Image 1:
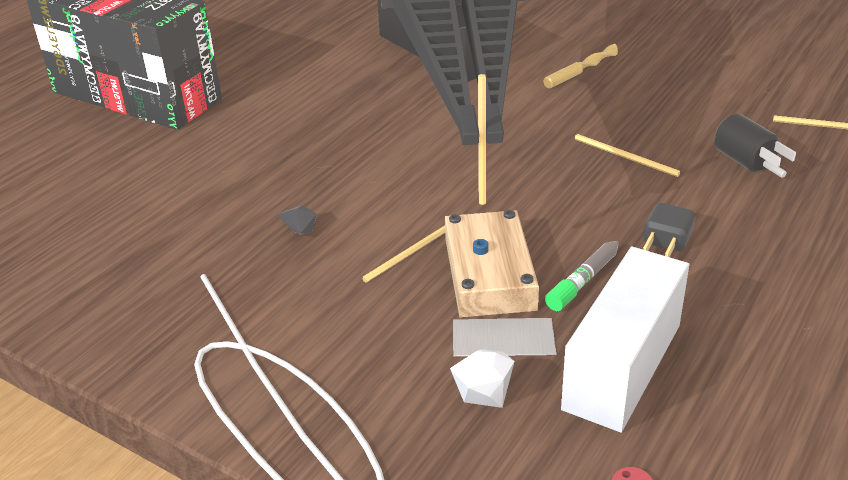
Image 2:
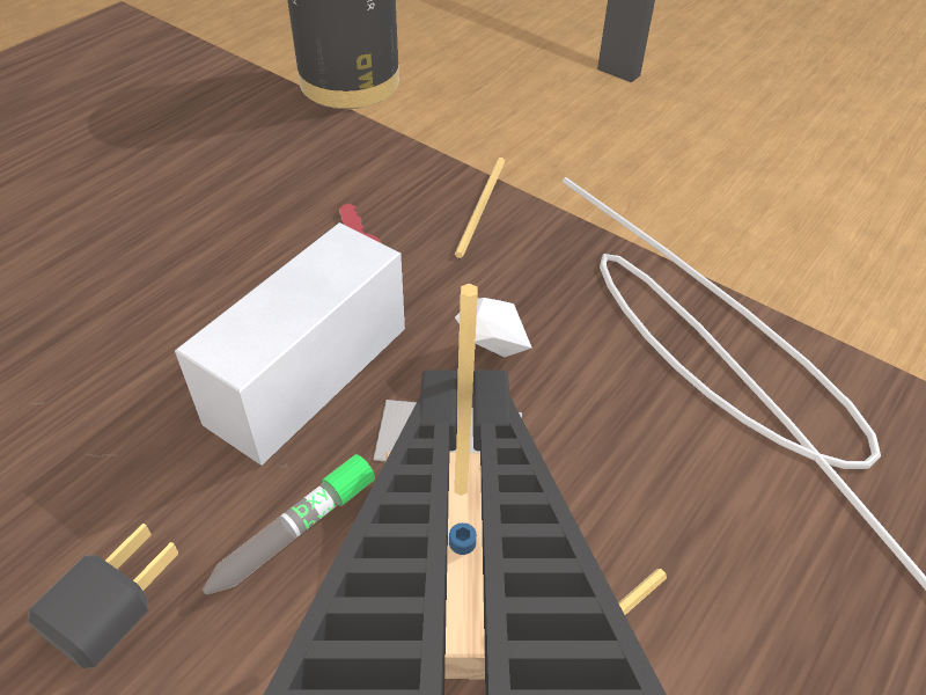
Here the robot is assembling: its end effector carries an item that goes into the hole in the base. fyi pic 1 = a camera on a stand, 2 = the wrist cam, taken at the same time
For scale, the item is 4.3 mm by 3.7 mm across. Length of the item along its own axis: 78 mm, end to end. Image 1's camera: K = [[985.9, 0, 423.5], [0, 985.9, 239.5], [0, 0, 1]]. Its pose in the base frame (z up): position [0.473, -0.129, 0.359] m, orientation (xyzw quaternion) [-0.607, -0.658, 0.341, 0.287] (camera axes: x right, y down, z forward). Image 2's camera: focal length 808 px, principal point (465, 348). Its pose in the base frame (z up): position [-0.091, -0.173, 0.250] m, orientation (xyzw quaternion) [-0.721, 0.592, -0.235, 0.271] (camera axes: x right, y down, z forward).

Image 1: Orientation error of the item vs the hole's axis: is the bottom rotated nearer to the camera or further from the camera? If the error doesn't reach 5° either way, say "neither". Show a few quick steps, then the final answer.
Bottom at (482, 202)
50 mm back along its center line: (482, 124)
If it were straight, that would be at (482, 123)
The difference has a component of 1.3 px nearer to the camera
At about 0.99 px/mm, that's 1.3 / 0.99 = 1.3 mm
Its back end leans asin(1.3 / 50) = 1° that way, so its bottom points further from the camera
Final answer: neither

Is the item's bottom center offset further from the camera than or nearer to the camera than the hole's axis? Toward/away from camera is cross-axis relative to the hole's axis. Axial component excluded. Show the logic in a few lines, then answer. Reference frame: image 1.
Image 1: bottom at (482, 202), hole at (480, 243)
Image 2: bottom at (460, 490), hole at (462, 534)
Let g be the gap along the axis, d the offset away from image 1's camera, and s the offset to the right in image 1
s ≈ 0.9 mm
In image 1 it looks 21.9 mm out along the axis: 0.8 g + 0.61 d = 21.9
In image 2 it looks 12.4 mm out along the axis: 0.49 g - 0.87 d + 0.09 s = 12.4
Solving: g = 26.7 mm, d = 0.9 mm
Final answer: further

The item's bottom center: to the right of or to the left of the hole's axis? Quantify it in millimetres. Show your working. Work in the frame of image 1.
Bottom at (482, 202), hole at (480, 243)
Gap along the axis ≈ 26.8 mm
Pushed straight in, it lands at (482, 242)
Its miss has a component of 1.7 px to the right
Scale that way ≈ 1.79 px/mm
Offset = 1.7 / 1.79 = 0.9 mm
Final answer: 0.9 mm right
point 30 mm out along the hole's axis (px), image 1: (480, 199)
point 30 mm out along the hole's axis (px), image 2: (464, 481)
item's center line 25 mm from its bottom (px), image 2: (463, 437)
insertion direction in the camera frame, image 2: [-0.02, 0.67, 0.74]
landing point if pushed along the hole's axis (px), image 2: (459, 536)
